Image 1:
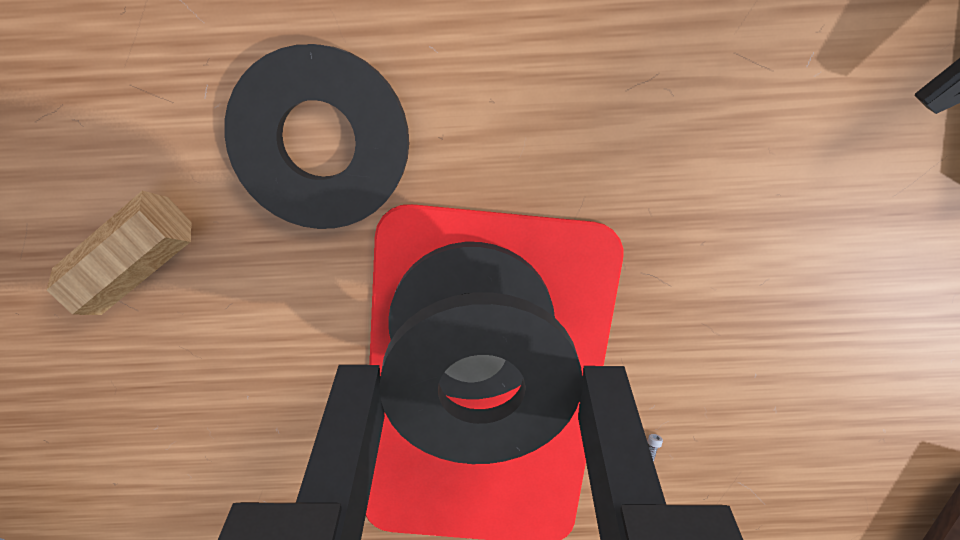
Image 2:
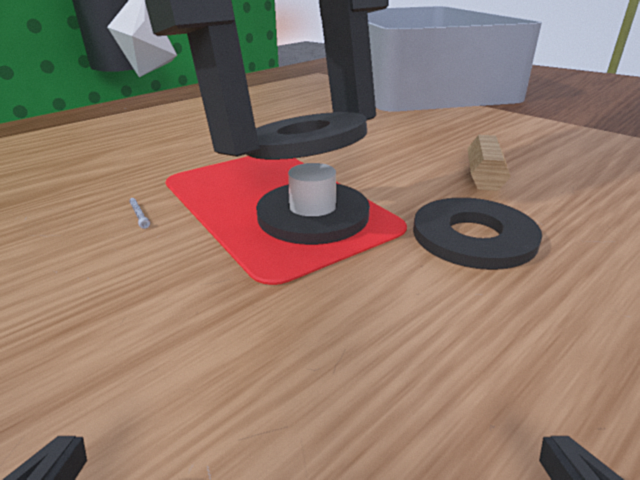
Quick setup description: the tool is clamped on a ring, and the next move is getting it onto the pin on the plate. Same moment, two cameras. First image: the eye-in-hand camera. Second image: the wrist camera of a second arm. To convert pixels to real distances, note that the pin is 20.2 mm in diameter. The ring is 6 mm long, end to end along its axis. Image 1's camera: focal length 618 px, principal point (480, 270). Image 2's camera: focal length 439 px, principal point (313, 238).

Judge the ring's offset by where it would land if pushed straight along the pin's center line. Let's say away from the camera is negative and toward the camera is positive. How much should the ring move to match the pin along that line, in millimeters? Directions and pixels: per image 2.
-1.5 mm
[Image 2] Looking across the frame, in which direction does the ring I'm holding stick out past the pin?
To the left.
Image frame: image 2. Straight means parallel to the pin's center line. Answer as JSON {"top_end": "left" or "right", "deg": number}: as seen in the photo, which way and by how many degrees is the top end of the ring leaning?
{"top_end": "left", "deg": 8}
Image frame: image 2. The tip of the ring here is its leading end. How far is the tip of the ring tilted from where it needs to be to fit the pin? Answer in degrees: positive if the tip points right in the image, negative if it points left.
+8°
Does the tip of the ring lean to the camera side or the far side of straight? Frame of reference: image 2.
It leans to the camera side, by 6°.
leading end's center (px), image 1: (480, 376)
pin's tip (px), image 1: (470, 350)
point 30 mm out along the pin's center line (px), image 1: (468, 409)
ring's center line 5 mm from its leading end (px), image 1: (481, 389)
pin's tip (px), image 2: (312, 171)
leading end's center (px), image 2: (305, 140)
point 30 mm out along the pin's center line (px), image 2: (310, 99)
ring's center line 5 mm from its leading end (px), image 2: (303, 128)
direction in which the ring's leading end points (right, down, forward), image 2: [0.15, 0.89, 0.43]
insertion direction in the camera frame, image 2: [0.02, 0.85, 0.52]
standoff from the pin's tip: 14.1 mm
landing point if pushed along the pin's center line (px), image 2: (306, 173)
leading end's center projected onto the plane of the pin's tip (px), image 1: (480, 350)
